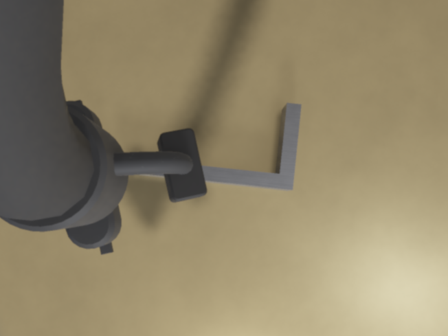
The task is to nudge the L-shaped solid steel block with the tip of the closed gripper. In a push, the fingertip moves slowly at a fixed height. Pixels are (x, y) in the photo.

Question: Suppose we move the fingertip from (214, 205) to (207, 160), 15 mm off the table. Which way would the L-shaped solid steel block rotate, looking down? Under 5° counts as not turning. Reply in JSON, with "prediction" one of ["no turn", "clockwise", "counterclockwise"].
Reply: {"prediction": "clockwise"}
